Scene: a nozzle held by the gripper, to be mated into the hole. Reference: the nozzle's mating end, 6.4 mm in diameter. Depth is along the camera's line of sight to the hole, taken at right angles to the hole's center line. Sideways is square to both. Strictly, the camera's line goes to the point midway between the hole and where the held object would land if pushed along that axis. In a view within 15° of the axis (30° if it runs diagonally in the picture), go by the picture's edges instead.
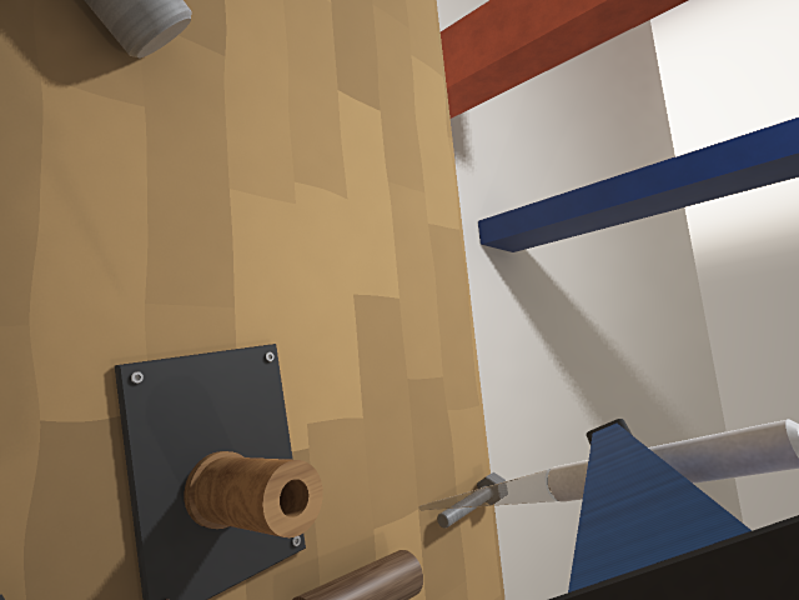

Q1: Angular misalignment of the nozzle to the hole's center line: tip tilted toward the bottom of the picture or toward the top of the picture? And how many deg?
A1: Down, 10°
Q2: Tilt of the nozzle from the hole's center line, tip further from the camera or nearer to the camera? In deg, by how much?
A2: Further, 11°
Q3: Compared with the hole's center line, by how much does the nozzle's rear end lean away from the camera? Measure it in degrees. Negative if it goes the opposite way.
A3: -11
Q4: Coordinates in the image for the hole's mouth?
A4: (294, 498)
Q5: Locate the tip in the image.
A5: (420, 508)
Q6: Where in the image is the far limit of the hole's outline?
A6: (308, 499)
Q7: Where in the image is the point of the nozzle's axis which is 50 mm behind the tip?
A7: (582, 480)
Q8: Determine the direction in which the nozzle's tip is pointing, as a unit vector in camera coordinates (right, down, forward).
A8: [-0.61, 0.39, 0.69]
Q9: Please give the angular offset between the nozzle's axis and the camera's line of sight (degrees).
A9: 40°
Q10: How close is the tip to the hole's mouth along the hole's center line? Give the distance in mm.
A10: 54 mm
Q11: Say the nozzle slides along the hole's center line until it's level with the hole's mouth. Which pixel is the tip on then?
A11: (296, 493)
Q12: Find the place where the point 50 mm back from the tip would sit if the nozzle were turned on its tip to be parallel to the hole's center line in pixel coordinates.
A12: (611, 529)
